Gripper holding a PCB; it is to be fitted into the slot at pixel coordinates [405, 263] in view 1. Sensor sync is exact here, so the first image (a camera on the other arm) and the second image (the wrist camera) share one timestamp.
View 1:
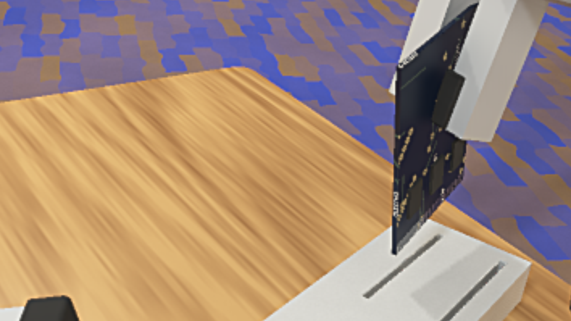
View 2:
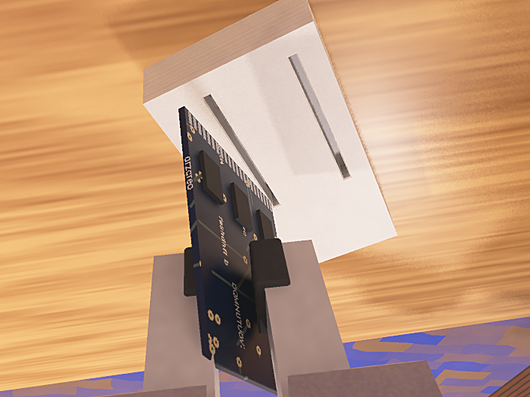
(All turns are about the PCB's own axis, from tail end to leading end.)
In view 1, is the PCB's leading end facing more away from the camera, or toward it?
away

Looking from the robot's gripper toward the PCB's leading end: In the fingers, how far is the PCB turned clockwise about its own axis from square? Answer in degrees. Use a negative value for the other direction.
-26
